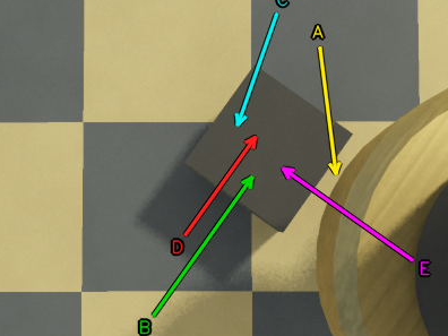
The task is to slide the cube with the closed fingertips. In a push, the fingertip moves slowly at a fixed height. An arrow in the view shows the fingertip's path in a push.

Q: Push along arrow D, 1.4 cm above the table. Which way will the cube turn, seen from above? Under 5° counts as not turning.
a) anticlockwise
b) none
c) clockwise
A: c

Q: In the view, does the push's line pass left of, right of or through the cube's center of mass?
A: Left of it

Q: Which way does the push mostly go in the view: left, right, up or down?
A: up

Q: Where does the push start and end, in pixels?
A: From (185, 234) to (255, 137)
